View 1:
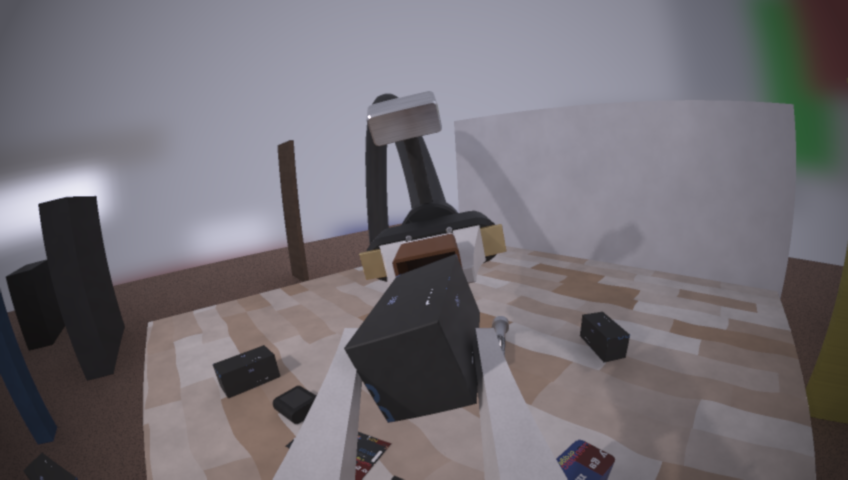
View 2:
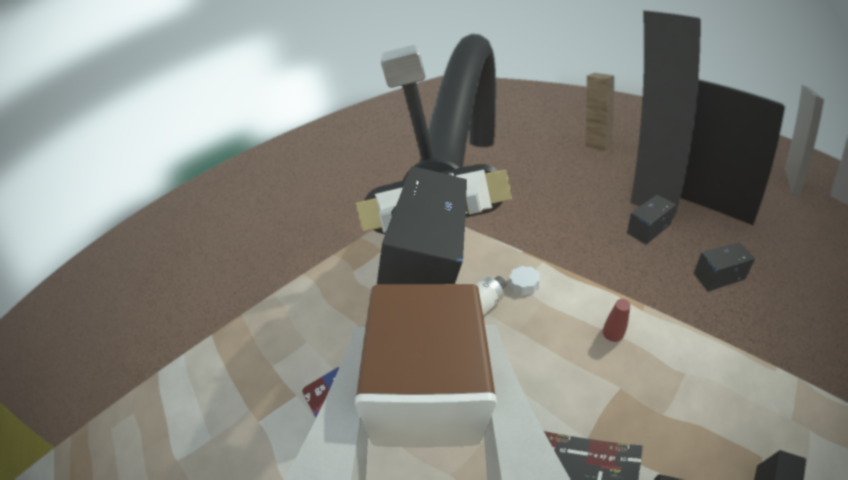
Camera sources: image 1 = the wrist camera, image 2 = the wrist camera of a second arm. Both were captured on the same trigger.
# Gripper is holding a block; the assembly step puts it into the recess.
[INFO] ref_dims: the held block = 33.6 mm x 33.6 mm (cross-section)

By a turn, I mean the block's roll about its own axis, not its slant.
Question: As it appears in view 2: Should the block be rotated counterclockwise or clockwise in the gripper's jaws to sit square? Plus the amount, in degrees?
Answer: counterclockwise, 24 degrees
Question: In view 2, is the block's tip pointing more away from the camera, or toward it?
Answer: toward
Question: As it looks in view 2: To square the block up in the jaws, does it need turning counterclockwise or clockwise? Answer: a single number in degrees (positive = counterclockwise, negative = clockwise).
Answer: 24
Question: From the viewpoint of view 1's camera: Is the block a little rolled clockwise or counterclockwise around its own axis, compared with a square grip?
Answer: counterclockwise
